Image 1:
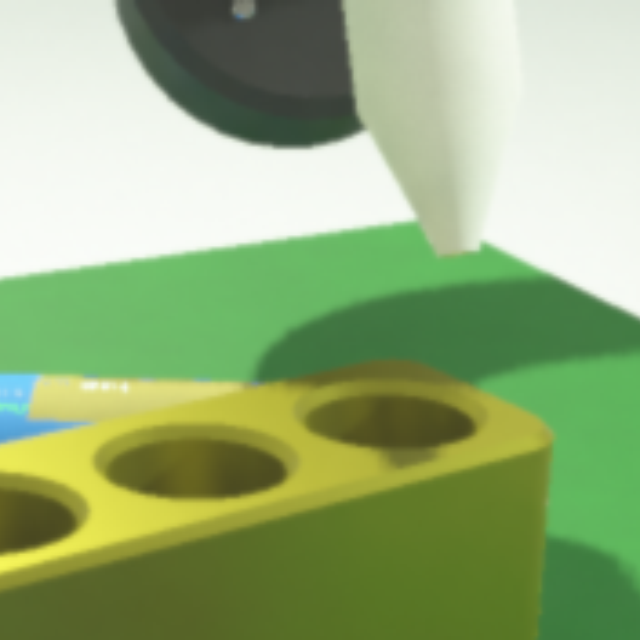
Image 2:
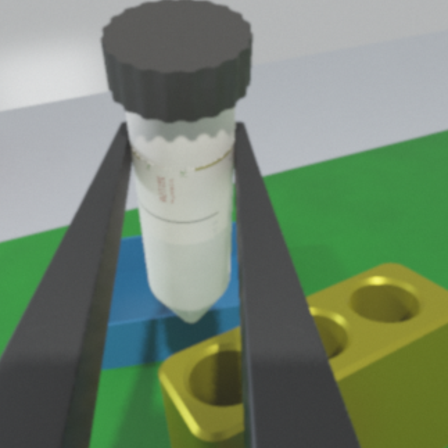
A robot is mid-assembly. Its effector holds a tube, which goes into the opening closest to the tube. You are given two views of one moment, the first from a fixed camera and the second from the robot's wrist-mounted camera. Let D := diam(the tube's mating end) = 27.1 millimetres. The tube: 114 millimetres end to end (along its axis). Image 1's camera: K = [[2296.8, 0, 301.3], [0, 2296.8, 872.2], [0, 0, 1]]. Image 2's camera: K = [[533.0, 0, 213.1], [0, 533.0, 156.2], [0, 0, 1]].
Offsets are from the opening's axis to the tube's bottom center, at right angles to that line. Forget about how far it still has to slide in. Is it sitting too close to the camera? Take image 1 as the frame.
No
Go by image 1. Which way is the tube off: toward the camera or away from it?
Away from the camera, 1.7 mm.
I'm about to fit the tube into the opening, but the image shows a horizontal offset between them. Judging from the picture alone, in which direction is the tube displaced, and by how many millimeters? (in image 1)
Right, 10.0 mm.
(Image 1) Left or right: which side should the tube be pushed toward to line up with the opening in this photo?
left
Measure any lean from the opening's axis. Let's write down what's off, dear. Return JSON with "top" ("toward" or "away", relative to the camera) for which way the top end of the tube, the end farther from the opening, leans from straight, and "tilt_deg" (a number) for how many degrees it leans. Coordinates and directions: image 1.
{"top": "away", "tilt_deg": 21}
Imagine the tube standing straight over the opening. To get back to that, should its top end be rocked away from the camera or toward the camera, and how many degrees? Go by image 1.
Toward the camera, 21 degrees.
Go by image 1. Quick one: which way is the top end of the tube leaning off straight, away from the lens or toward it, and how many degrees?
Away from the lens, 21°
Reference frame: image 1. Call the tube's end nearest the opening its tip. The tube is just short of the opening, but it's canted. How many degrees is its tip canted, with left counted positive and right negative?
-10°
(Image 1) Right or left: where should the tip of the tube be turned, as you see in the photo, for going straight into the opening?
left
